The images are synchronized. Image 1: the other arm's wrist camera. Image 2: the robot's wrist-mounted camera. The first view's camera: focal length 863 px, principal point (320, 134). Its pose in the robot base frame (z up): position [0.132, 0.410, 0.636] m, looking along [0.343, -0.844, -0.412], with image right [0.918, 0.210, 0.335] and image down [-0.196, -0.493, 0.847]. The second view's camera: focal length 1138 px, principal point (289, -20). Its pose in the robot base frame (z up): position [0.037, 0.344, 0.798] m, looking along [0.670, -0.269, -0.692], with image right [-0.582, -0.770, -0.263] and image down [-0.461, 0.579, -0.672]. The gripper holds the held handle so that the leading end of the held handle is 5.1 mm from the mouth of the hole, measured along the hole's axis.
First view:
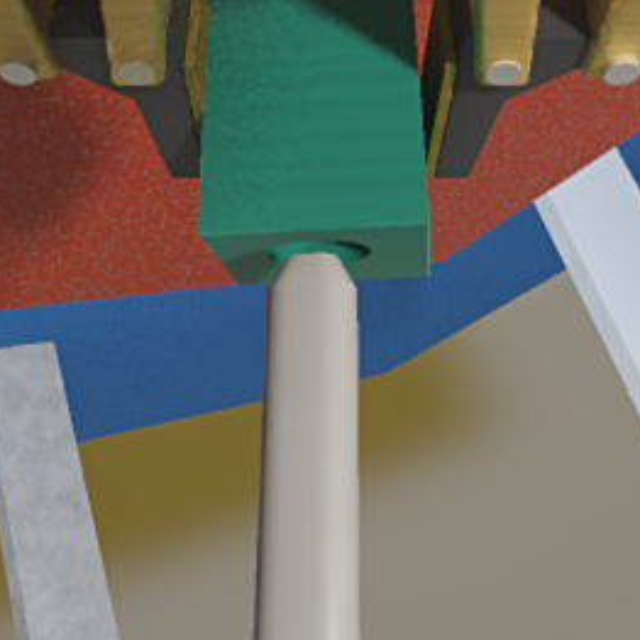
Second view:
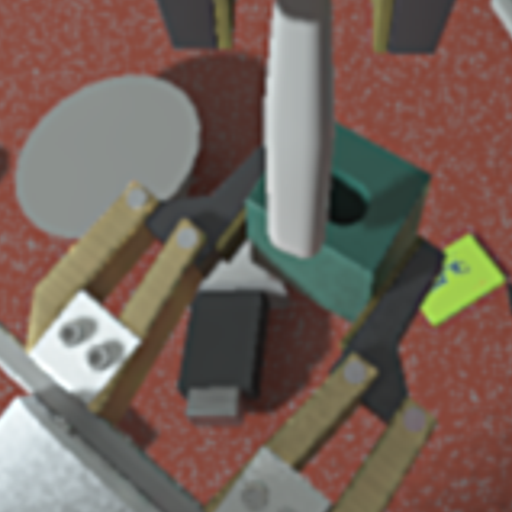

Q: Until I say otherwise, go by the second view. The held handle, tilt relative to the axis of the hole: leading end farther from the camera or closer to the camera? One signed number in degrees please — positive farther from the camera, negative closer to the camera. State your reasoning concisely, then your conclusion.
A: If it were straight, the held handle would be seen about 20° from end-on
It's seen about 18° from end-on
Its rear end leans 20 - 18 = 2° closer to the camera, so its leading end points farther from the camera
Final answer: +2
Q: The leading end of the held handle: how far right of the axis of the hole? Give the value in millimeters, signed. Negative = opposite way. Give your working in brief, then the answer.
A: Leading end at (296, 242), hole at (335, 196)
Gap along the axis ≈ 5.1 mm
Pushed straight in, it lands at (296, 251)
Its miss has a component of 35.9 px left
Scale that way ≈ 4.83 px/mm
Offset = 35.9 / 4.83 = 7.4 mm
Final answer: -7.4
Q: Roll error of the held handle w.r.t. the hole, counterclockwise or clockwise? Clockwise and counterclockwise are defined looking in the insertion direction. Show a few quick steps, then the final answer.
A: Across its leading end, its midline runs from (281, 236) to (312, 248)
Matched to the hole, that would run from (282, 233) to (310, 251)
So it's rolled about 10° counterclockwise
Final answer: counterclockwise
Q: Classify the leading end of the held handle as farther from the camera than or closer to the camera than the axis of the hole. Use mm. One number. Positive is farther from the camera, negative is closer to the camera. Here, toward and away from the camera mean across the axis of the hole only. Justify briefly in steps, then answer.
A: The second view: leading end at (296, 242), hole at (335, 196)
The first view: leading end at (312, 259), hole at (319, 253)
Let g be the gap along the axis, d the offset away from the second view's camera, and s the offset to the right in the second view
s ≈ -7.4 mm
In the second view it looks -9.7 mm out along the axis: 0.38 g + 0.92 d + 0.04 s = -9.7
In the first view it looks 0.7 mm out along the axis: 0.96 g + 0.24 d + 0.16 s = 0.7
Solving: g = 5.0 mm, d = -12.3 mm
Final answer: -12.3
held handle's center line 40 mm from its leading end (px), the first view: (306, 630)
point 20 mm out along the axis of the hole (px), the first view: (321, 399)
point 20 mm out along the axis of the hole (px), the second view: (338, 157)
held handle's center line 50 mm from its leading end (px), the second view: (299, 144)
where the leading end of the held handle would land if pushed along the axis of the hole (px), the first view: (311, 220)
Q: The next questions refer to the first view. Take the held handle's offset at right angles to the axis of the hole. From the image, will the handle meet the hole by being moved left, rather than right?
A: No
